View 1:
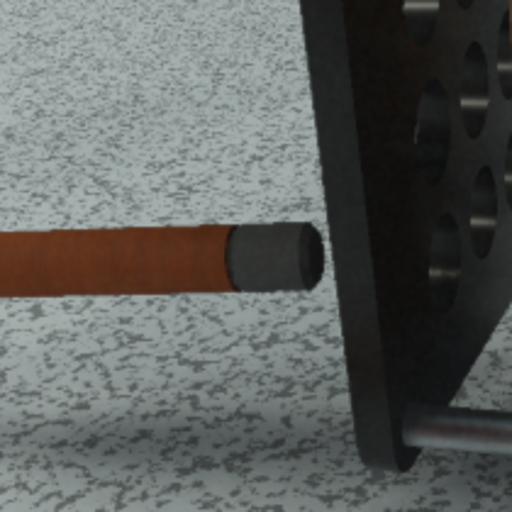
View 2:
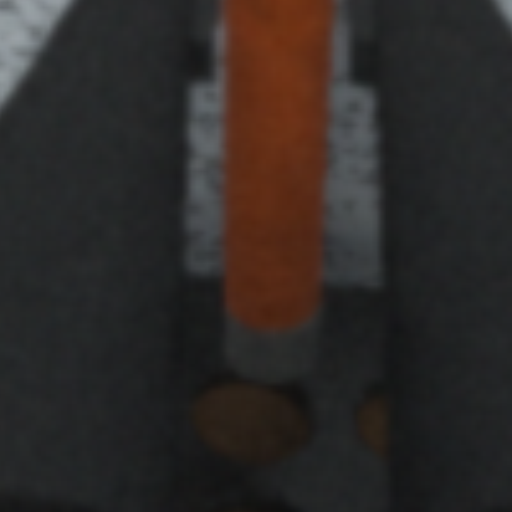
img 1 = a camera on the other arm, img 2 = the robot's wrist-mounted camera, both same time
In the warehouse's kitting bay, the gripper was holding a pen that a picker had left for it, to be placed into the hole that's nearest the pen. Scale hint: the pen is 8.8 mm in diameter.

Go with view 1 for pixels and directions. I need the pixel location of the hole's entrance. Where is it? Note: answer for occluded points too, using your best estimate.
(409, 261)

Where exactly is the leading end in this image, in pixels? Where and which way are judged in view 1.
(316, 256)

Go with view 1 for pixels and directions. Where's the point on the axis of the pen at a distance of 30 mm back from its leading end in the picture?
(95, 262)

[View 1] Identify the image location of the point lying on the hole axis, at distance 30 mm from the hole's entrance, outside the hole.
(192, 249)

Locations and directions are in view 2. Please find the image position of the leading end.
(271, 353)

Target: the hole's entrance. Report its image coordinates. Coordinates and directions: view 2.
(253, 411)

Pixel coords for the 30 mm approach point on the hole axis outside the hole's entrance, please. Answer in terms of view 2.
(298, 258)

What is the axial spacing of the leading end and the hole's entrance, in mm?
12.4 mm

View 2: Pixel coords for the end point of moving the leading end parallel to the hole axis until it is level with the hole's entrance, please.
(253, 412)

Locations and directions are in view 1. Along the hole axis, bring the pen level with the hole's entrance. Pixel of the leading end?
(409, 261)

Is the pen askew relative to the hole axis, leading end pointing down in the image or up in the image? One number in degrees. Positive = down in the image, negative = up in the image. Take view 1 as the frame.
-5

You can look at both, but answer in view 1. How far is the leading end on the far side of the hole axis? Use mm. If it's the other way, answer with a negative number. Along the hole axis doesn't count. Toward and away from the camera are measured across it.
0.0

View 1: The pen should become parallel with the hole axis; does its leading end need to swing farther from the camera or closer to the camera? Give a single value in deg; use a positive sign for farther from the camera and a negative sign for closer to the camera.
-6

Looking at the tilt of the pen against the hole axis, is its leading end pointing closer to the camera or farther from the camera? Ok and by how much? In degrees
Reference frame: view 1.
farther, 6 degrees
